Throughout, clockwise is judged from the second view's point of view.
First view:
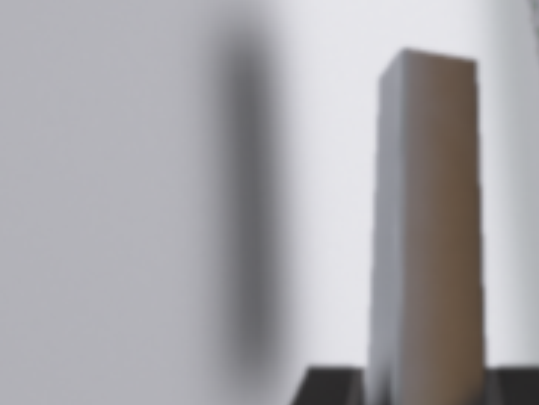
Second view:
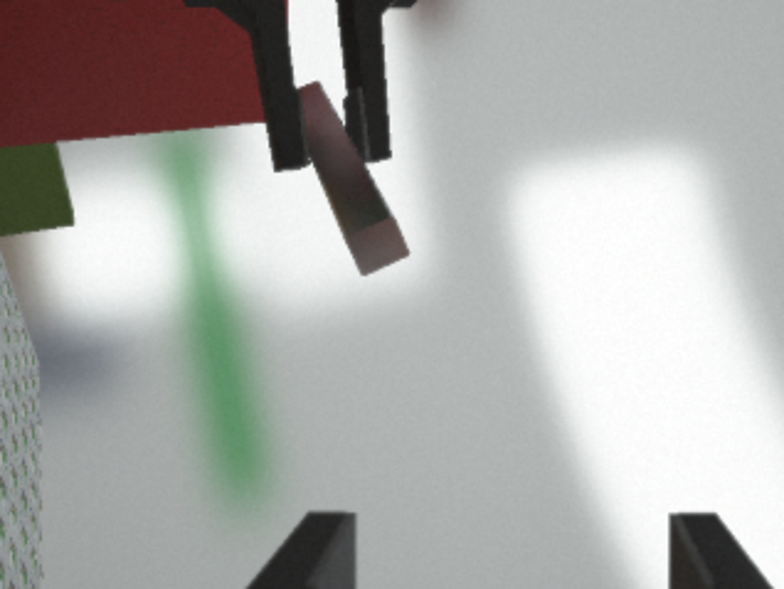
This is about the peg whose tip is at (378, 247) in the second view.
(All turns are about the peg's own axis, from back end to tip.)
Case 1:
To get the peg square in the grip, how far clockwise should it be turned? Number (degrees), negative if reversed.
+21

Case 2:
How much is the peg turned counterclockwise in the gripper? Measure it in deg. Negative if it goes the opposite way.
+21
